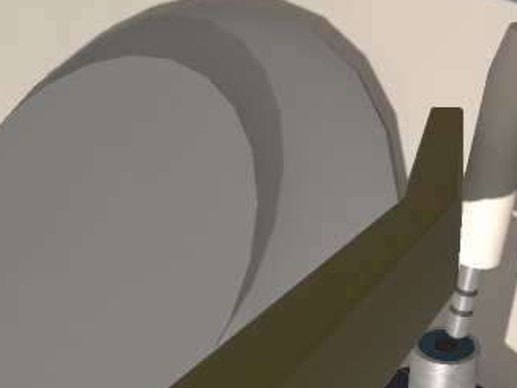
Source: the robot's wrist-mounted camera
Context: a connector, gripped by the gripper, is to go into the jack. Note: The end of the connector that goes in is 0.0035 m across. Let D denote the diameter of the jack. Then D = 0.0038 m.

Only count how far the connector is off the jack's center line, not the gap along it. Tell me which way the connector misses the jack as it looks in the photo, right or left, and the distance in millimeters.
Right, 1.3 millimeters
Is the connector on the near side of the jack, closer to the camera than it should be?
No
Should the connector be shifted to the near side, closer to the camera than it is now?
Yes
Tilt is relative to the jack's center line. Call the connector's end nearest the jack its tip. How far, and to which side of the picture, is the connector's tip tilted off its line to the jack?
6.5° to the left
